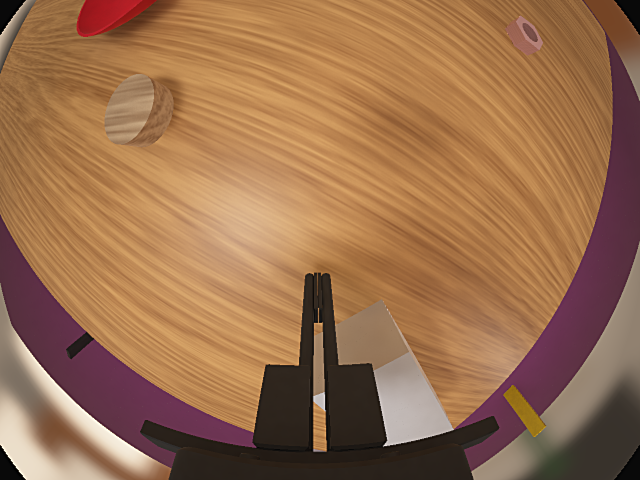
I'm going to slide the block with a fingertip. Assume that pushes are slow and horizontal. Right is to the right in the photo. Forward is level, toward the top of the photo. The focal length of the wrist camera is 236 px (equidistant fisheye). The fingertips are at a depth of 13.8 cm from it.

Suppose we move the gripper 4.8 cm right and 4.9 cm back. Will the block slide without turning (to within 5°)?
No
